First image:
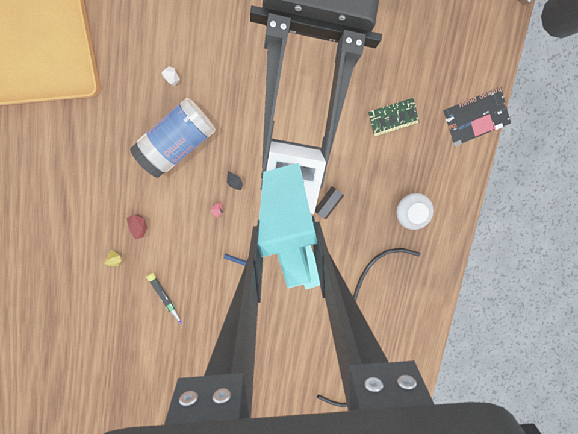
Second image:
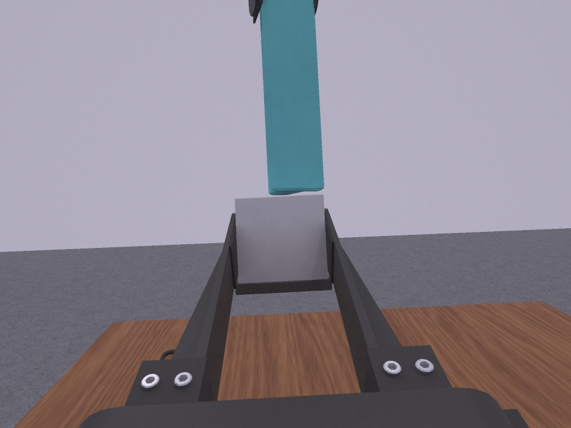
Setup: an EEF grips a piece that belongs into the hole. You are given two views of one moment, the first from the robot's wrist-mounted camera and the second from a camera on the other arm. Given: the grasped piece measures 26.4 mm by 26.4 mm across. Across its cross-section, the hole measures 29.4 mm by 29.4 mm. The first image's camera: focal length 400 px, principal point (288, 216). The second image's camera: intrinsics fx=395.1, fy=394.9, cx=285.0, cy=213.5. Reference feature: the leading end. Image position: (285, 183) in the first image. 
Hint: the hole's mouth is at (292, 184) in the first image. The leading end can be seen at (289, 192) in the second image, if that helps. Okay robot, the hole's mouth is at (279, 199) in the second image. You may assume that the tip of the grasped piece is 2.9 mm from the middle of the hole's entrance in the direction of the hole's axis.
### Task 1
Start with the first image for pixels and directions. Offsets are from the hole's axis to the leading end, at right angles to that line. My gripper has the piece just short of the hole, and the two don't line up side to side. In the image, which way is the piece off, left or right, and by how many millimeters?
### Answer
Left, 5.0 mm
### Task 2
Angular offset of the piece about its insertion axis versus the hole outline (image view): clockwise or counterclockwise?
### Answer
counterclockwise
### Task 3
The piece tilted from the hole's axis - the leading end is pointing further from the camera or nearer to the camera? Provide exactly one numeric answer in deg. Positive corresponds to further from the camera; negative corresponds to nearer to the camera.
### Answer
0
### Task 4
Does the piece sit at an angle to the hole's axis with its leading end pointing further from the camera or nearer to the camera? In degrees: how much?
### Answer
0°
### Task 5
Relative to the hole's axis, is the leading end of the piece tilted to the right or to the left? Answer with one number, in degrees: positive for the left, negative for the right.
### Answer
0
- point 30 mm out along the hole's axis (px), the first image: (294, 197)
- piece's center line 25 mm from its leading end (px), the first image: (286, 194)
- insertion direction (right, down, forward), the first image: [-0.03, -0.38, 0.93]
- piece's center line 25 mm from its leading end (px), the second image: (286, 145)
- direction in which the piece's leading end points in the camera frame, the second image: [0.05, 1.00, -0.03]
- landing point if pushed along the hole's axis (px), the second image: (289, 198)
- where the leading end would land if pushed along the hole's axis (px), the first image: (285, 182)
